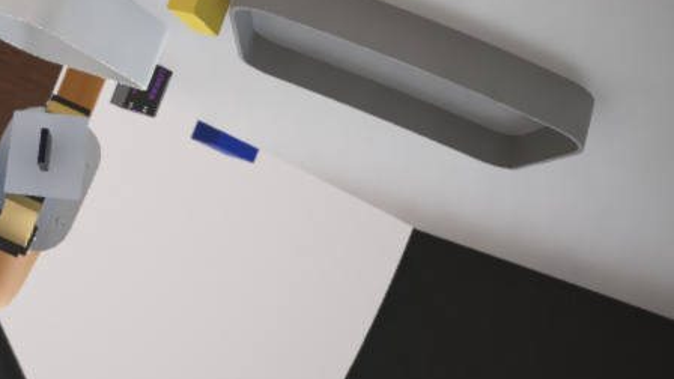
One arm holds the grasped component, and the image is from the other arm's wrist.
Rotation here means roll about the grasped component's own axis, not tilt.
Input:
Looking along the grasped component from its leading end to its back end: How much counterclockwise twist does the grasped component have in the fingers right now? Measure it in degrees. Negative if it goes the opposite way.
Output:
+18
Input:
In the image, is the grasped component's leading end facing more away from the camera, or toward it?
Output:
Toward
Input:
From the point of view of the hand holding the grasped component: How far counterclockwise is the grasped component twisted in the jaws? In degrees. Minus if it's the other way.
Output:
-18
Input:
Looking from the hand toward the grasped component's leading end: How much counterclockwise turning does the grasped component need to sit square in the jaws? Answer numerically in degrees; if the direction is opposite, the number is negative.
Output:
+18
